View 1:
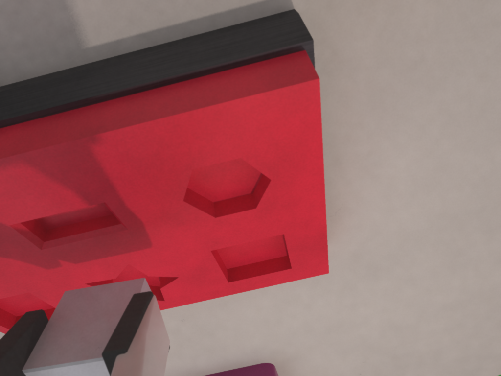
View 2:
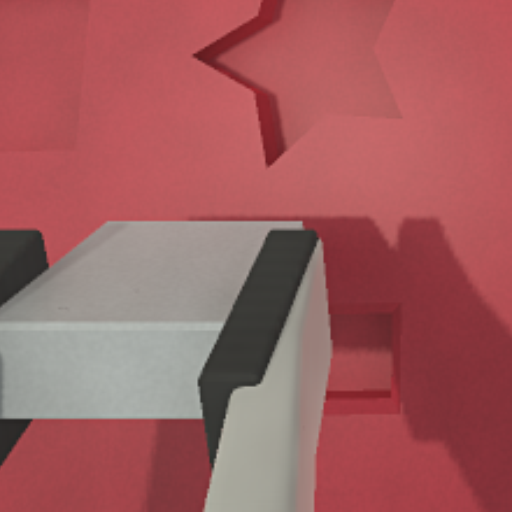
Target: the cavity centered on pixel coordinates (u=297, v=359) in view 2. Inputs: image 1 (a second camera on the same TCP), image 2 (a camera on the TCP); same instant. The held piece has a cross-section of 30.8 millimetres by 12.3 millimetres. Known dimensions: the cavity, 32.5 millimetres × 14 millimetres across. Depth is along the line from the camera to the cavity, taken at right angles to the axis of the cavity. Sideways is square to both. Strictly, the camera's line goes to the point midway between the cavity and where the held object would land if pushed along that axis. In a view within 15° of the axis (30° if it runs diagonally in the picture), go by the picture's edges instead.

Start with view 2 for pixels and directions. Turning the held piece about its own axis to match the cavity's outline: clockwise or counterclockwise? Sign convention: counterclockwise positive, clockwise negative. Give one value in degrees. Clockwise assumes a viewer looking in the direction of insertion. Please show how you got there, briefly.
Across its leading end, its midline runs from [114, 257] to [301, 257]
Matched to the cavity, that would run from [115, 261] to [300, 254]
So it's rolled about 2° clockwise
Answer: +2
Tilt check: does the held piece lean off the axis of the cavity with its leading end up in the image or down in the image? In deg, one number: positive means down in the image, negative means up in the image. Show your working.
Leading end at [207, 257]
30 mm back along its center line: [115, 364]
If it were straight, that would be at [108, 282]
The difference has a component of 77.3 px down in the image
At about 8.27 px/mm, that's 77.3 / 8.27 = 9.3 mm
Its rear end leans asin(9.3 / 30) = 18° that way, so its leading end points up in the image
Answer: -18
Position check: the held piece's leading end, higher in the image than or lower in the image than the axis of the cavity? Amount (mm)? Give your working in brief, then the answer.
Leading end at [207, 257], cavity at [297, 359]
Gap along the axis ≈ 20.7 mm
Pushed straight in, it lands at [254, 245]
Its miss has a component of 122.2 px up in the image
Scale that way ≈ 5.77 px/mm
Offset = 122.2 / 5.77 = 21.2 mm
Answer: 21.2 mm higher
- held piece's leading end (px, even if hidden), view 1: [111, 294]
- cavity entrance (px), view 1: [71, 227]
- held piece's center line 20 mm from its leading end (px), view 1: [93, 341]
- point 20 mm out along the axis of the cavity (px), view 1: [59, 275]
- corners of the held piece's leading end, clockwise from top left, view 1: [68, 290], [144, 277], [153, 298], [80, 310]
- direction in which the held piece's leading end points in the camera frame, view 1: [-0.04, -0.51, 0.86]
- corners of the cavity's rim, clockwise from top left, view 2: [209, 319], [389, 314], [389, 401], [204, 405]
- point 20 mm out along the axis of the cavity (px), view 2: [257, 388]
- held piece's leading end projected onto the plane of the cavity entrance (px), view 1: [117, 248]
